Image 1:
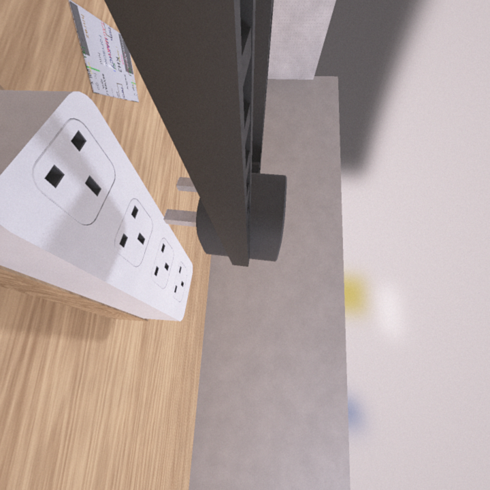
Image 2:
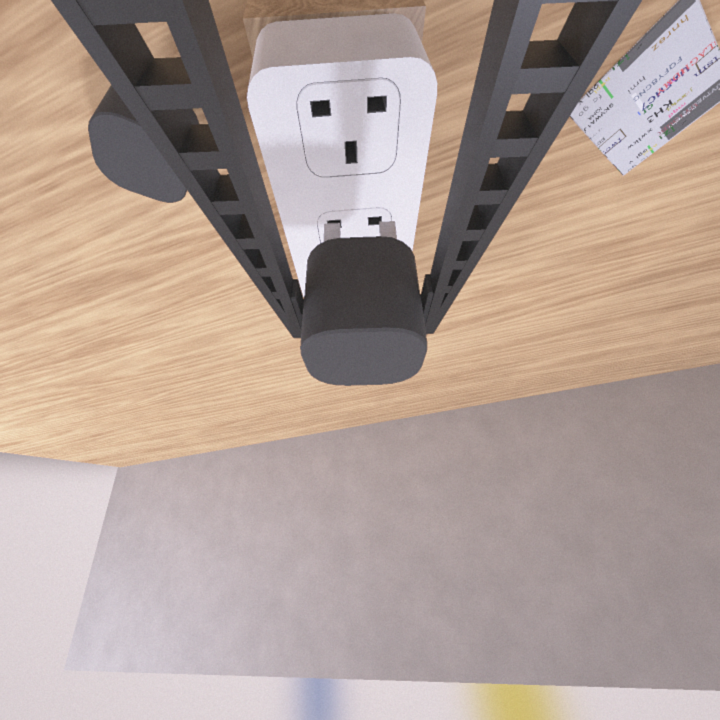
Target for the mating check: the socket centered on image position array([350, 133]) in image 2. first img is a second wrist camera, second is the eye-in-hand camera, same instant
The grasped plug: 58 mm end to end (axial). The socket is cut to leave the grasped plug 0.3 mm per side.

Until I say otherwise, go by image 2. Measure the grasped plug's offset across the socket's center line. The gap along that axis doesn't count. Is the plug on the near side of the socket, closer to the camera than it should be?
No
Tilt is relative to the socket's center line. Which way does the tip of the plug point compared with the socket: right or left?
Right
